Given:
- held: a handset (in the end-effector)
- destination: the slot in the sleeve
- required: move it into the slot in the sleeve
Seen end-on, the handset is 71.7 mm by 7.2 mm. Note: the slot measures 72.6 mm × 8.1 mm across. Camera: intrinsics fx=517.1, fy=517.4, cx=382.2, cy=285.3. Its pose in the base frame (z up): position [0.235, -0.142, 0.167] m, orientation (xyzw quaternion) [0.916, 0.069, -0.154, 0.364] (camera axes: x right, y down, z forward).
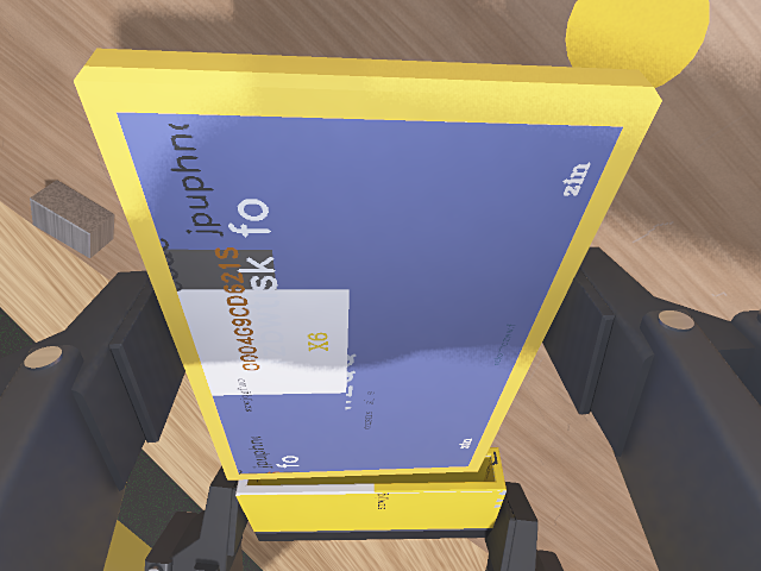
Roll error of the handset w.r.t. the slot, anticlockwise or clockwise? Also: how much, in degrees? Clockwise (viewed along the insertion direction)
3 degrees anticlockwise
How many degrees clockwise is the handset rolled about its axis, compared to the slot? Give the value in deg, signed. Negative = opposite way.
-3
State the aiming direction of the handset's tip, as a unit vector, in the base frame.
[-0.07, -1.00, -0.05]
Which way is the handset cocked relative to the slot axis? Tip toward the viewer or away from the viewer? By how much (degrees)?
3 degrees away
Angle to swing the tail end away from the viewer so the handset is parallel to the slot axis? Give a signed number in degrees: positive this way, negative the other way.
3
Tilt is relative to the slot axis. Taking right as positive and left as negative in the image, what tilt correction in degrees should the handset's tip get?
4°
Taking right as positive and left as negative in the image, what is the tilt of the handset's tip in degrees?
-4°
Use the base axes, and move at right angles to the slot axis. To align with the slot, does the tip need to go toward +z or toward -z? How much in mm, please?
2 mm -z
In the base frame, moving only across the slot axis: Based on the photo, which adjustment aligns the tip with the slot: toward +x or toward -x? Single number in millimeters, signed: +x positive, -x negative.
4
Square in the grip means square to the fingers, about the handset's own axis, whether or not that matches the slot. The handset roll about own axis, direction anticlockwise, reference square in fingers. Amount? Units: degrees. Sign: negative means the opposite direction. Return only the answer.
0
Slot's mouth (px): [371, 469]
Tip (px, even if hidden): [355, 465]
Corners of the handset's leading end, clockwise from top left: [235, 461], [469, 453], [472, 469], [233, 477]
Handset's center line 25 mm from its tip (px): [357, 424]
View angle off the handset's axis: 23 degrees
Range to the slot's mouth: 16.3 cm
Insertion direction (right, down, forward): [0.01, 0.71, 0.71]
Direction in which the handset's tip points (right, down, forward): [-0.07, 0.67, 0.74]
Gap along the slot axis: 3 mm
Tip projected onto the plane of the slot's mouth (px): [355, 469]
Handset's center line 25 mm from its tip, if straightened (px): [350, 420]
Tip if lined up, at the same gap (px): [370, 465]
